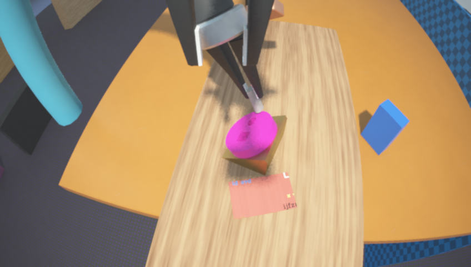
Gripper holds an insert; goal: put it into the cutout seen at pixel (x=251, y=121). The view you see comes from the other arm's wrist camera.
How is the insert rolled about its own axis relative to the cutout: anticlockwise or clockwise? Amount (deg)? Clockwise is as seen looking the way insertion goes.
Hard to tell from this view: probably between 20° clockwise and 20° anticlockwise. A closer look or another angle would help.
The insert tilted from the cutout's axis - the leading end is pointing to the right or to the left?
Left
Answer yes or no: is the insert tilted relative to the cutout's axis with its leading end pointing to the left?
Yes
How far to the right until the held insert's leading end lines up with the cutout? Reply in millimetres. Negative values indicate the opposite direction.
-19.0
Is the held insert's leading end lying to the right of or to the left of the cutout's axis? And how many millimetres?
Right, 19.0 mm
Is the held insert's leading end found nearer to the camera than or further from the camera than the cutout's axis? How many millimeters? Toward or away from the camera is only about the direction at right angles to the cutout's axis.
Hard to tell from this view: somewhere between 0.0 mm and 12.0 mm further. A closer look or another angle would help.
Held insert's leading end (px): (259, 109)
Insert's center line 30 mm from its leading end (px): (252, 93)
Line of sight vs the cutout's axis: 57°
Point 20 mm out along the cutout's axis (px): (244, 111)
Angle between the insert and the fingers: 3°
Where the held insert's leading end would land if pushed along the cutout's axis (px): (261, 112)
